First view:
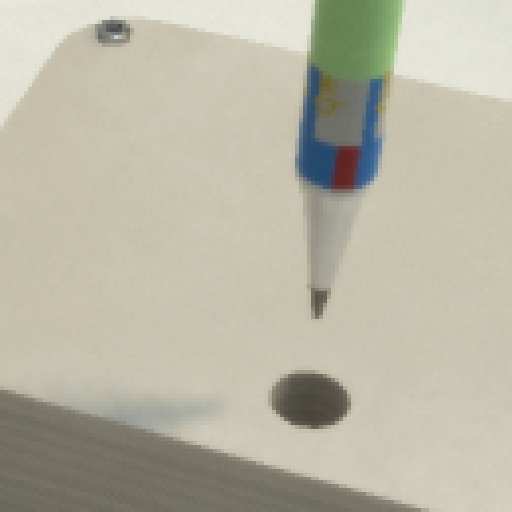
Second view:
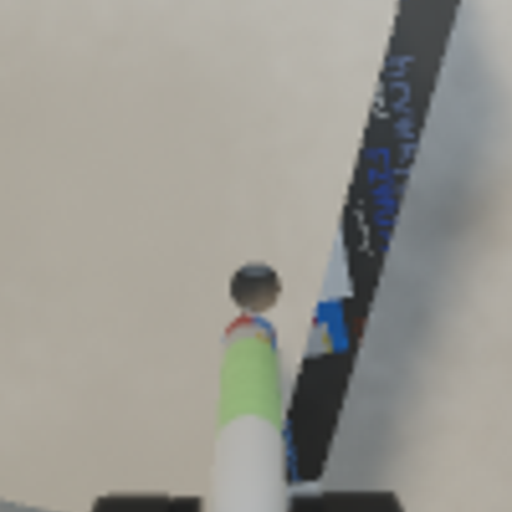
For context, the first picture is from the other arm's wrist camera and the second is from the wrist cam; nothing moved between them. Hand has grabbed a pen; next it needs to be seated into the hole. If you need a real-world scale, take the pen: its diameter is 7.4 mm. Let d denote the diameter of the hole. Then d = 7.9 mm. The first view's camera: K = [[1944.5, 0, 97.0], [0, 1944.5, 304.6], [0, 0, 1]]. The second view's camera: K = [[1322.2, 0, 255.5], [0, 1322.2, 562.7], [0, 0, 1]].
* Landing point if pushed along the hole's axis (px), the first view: x=305, y=394
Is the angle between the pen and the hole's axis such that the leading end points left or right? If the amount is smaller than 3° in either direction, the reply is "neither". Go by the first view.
neither
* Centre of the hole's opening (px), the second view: x=255, y=288
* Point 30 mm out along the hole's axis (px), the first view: x=343, y=156
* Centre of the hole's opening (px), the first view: x=309, y=399
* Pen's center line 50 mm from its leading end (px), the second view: x=249, y=417
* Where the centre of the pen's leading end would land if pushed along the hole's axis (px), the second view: x=251, y=290
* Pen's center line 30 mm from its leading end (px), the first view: x=351, y=55
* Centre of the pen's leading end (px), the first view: x=316, y=317
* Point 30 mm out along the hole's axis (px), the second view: x=254, y=340
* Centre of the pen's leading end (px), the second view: x=250, y=307
